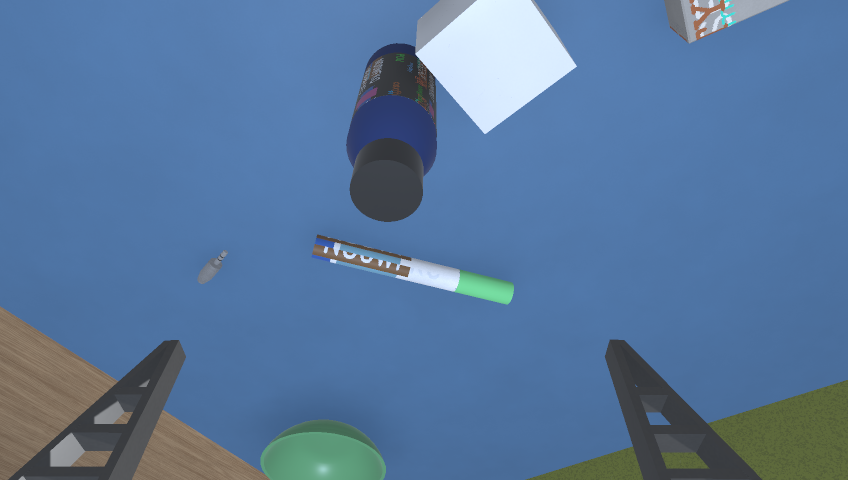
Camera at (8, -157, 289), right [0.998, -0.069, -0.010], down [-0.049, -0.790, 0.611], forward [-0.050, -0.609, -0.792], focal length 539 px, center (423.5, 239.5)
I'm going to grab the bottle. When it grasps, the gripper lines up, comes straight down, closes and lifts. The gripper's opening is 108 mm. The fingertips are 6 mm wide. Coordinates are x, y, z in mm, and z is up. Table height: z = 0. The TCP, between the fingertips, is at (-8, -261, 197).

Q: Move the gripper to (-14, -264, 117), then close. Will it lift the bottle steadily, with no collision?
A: No.

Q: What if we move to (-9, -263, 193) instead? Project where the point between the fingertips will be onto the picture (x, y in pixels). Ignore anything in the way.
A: (391, 341)

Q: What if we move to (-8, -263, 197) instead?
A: (394, 352)

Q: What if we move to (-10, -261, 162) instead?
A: (393, 259)

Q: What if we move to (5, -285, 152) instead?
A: (443, 293)
